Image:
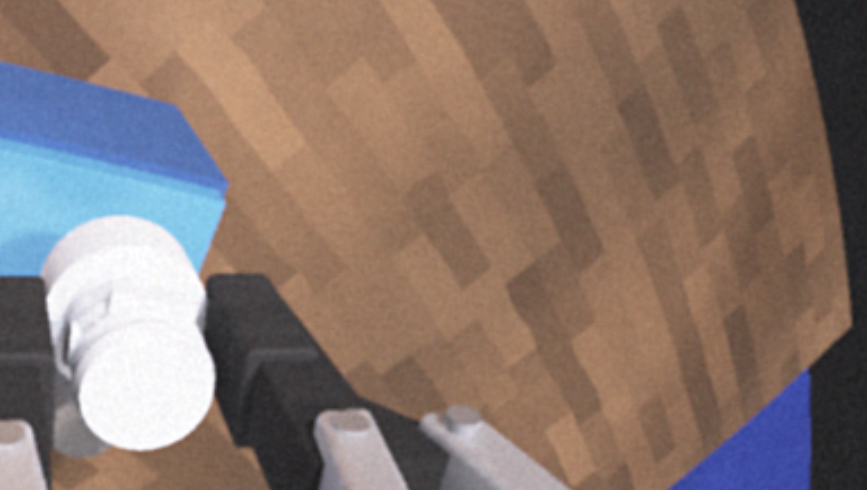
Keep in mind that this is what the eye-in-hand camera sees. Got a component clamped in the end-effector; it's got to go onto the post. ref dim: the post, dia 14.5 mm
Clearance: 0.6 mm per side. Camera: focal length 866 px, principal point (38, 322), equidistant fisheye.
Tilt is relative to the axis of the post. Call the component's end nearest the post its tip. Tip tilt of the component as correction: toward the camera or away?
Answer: As correction, the tip should be tilted 4.2° toward the camera.

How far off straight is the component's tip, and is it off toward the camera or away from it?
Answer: 4.2°, away from the camera

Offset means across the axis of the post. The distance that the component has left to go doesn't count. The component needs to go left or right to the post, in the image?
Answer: Left

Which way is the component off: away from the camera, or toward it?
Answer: toward
